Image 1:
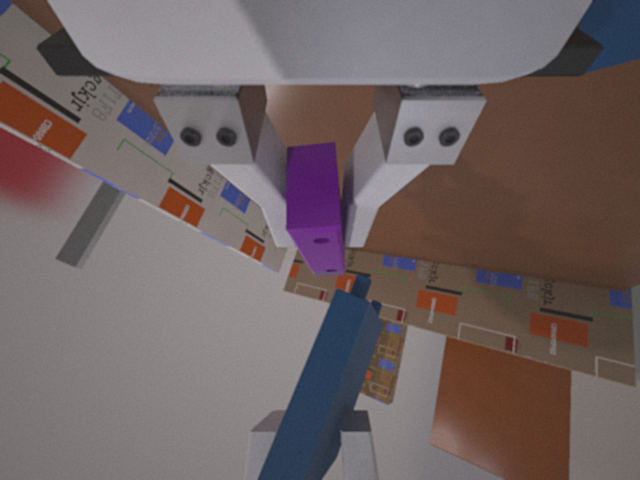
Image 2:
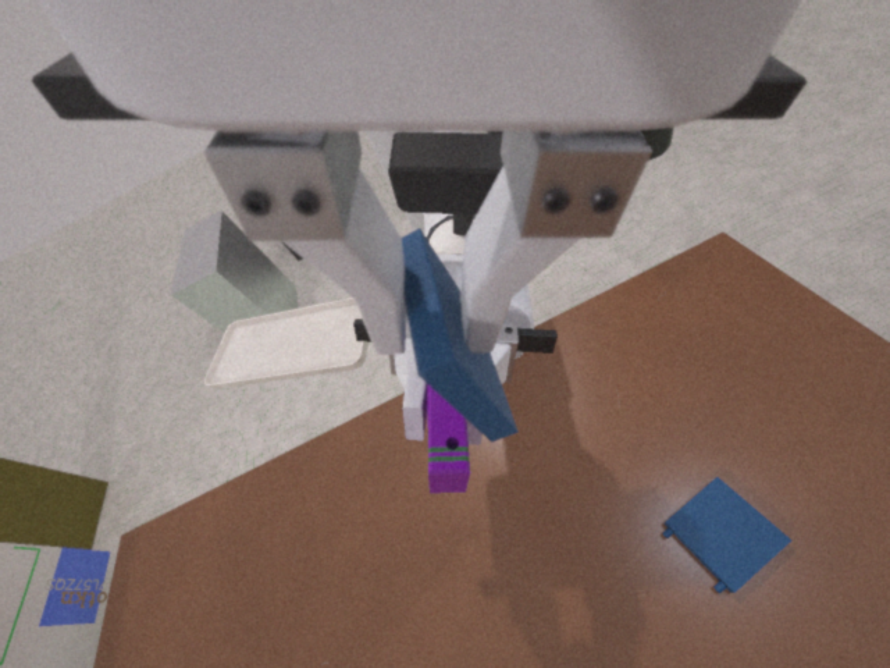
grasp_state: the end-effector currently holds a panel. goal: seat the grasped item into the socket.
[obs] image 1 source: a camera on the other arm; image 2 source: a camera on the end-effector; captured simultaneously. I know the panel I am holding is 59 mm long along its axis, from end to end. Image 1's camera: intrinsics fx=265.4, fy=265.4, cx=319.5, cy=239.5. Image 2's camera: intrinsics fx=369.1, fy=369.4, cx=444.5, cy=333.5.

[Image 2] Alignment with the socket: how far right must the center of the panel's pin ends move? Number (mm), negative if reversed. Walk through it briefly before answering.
Leading end at (490, 382), socket at (450, 397)
Gap along the axis ≈ 13.1 mm
Pushed straight in, it lands at (487, 397)
Its miss has a component of 36.6 px right
Scale that way ≈ 2.42 px/mm
Offset = 36.6 / 2.42 = 15.1 mm
Final answer: -15.1
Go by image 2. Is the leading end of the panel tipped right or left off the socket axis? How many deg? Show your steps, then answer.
Leading end at (490, 382)
50 mm back along its center line: (433, 308)
If it were straight, that would be at (511, 294)
The difference has a component of 75.1 px left
At about 3.57 px/mm, that's 75.1 / 3.57 = 21.0 mm
Its tail end leans asin(21.0 / 50) = 25° that way, so its leading end points right
Final answer: 25° right
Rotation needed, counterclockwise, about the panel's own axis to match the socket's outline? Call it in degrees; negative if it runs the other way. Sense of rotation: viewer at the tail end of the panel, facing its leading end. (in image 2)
-10
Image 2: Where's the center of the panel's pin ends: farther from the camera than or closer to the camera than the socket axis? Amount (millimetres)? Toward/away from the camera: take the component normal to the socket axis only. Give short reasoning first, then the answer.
Image 2: leading end at (490, 382), socket at (450, 397)
Image 1: leading end at (372, 291), socket at (327, 258)
Let g be the gap along the axis, d the offset away from image 2's camera, and s the offset to the right in image 2
s ≈ 15.1 mm
In image 2 it looks 6.7 mm out along the axis: 0.45 g + 0.89 d - 0.1 s = 6.7
In image 1 it looks 12.3 mm out along the axis: 0.96 g - 0.28 d + 0.03 s = 12.3
Solving: g = 13.1 mm, d = 2.6 mm
Final answer: 2.6 mm farther
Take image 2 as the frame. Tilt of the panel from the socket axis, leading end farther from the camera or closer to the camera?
farther
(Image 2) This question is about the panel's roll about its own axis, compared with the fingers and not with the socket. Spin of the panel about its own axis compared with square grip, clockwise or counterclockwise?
counterclockwise
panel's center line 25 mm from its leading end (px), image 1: (345, 362)
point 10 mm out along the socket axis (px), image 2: (451, 385)
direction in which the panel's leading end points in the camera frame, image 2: [0.42, 0.52, 0.75]
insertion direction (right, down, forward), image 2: [-0.01, 0.59, 0.81]
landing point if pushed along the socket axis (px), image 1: (368, 256)
